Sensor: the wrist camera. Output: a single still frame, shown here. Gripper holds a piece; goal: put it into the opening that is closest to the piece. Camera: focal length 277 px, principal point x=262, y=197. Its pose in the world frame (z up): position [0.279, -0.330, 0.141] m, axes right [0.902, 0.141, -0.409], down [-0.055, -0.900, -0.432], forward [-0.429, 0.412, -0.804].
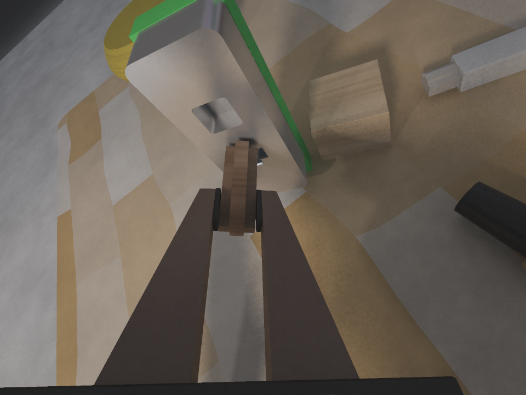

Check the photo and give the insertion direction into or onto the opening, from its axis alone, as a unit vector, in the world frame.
[-0.17, 0.99, 0.00]
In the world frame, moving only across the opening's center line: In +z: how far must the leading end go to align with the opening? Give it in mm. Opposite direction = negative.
-8
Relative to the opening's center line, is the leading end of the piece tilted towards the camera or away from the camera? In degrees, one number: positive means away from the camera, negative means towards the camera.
-1
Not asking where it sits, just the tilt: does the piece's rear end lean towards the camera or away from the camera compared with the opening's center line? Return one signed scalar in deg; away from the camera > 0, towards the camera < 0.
+1
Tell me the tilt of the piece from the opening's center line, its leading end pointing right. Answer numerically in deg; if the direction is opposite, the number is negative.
+2
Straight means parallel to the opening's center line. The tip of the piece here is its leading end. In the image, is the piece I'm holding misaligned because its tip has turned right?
Yes
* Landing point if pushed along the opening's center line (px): x=241, y=146
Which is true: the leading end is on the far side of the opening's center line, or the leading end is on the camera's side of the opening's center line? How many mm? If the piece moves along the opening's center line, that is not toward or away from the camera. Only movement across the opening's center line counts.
Camera's side, 7 mm
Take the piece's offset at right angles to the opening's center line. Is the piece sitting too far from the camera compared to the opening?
No
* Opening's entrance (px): x=250, y=156
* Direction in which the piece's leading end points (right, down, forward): [0.02, -0.88, 0.47]
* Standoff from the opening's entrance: 3 mm
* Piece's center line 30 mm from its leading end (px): x=237, y=214
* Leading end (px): x=241, y=150
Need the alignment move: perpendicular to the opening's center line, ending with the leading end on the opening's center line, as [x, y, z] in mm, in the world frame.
[-0.2, 0.0, -8.4]
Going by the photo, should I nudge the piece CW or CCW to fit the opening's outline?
Nudge it 29° CCW.
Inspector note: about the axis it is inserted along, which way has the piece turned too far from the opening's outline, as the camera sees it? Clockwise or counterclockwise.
clockwise
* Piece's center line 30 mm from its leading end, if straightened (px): x=240, y=214
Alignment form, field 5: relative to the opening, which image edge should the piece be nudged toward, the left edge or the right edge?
Right edge
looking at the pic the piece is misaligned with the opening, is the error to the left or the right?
to the left
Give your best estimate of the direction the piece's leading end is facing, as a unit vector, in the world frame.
[-0.14, 0.99, -0.01]
